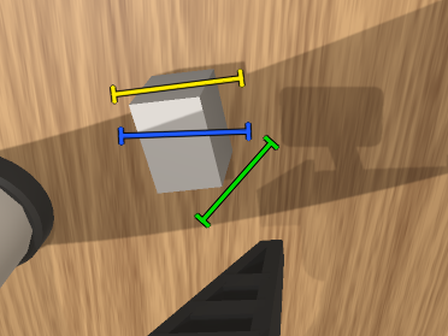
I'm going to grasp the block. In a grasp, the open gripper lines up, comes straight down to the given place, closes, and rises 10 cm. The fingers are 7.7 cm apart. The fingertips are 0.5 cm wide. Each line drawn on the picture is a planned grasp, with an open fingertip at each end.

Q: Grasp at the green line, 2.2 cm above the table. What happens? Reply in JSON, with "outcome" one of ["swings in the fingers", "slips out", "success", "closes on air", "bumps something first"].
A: {"outcome": "closes on air"}
